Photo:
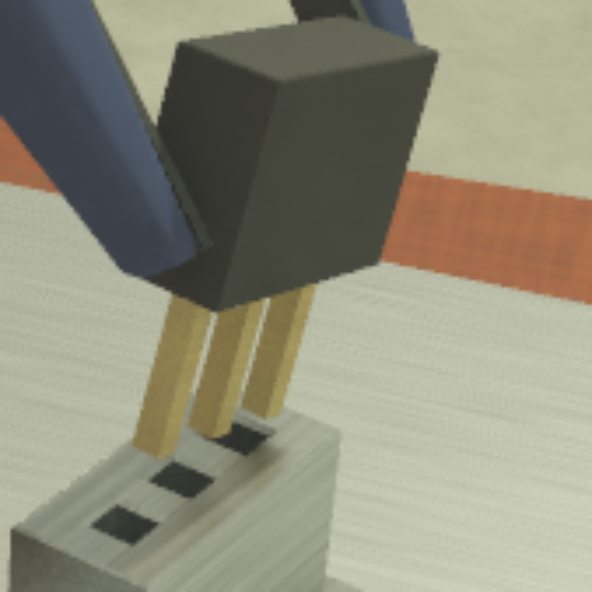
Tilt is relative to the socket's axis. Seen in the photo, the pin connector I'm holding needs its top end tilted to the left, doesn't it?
Yes
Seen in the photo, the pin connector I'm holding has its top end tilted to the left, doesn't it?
No
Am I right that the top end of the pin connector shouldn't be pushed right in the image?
Yes
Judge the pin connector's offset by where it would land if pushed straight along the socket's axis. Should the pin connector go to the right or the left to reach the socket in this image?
The left
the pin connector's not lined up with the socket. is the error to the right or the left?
to the right
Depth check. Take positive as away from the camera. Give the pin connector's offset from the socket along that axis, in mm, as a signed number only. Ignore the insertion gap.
+1.6
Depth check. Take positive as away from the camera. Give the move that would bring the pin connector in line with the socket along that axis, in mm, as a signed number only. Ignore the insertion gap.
-1.6
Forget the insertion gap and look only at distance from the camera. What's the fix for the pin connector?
Move it toward the camera.
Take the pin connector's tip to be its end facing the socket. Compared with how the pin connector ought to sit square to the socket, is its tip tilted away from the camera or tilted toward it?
Toward it
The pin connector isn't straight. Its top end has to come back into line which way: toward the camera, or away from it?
toward
